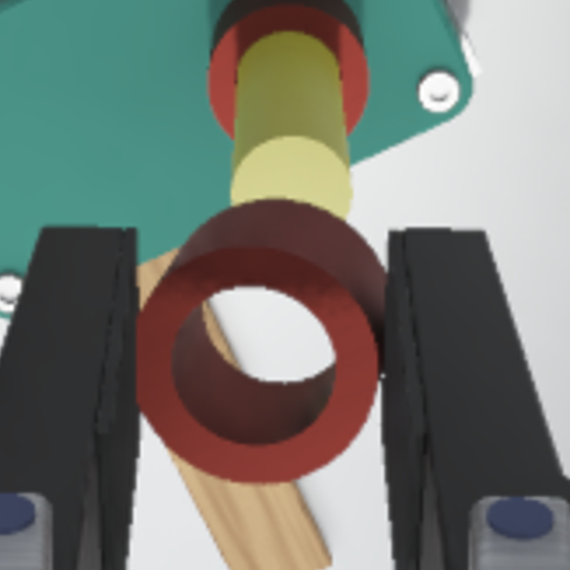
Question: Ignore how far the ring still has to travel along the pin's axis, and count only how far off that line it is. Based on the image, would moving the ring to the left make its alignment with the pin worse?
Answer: Yes
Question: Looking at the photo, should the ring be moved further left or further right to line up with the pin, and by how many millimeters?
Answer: Further right, 1.7 mm
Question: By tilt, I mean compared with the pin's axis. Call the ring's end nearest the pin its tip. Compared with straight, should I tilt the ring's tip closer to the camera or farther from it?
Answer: Closer to the camera.
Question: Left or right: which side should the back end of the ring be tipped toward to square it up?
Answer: Right
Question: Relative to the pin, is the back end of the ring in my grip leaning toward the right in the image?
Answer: No
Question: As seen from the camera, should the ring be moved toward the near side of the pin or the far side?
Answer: far
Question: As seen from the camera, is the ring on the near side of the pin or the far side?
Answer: near
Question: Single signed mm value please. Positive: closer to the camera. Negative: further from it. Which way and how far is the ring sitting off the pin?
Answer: 3.6
